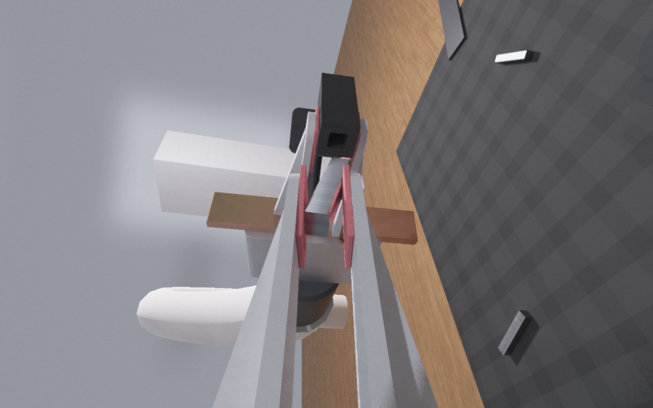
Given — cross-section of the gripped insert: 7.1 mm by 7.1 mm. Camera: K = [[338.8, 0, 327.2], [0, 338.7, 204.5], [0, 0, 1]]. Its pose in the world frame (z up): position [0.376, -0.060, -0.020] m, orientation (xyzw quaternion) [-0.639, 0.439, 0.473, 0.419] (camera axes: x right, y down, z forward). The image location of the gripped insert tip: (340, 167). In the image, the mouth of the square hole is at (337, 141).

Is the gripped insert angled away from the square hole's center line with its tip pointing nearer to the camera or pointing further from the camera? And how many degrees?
18° further

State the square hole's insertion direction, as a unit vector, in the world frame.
[0.54, 0.84, -0.04]

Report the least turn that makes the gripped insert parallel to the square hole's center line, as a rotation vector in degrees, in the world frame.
[13, -9, -14]

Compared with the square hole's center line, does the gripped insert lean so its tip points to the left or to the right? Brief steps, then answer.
Tip at (340, 167)
30 mm back along its center line: (321, 210)
If it were straight, that would be at (343, 235)
The difference has a component of 20.5 px to the left
At about 3.54 px/mm, that's 20.5 / 3.54 = 5.8 mm
Its rear end leans asin(5.8 / 30) = 11° that way, so its tip points to the right
So: Right

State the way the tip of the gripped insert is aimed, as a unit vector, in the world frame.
[0.30, 0.90, -0.31]

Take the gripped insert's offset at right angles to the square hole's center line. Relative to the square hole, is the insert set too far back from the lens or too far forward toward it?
Too far forward toward the lens, 2.2 mm.

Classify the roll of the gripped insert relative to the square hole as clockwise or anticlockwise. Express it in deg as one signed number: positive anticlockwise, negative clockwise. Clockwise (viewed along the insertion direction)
8

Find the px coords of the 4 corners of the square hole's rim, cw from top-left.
(329, 132), (348, 134), (345, 149), (327, 147)

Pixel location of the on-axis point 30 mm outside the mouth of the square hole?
(340, 195)

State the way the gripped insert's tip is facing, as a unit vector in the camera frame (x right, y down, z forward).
[0.20, -0.49, 0.85]

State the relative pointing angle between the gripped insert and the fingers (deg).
21

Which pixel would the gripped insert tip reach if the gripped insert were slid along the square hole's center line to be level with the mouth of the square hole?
(339, 136)

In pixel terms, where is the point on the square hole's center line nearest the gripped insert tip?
(339, 172)
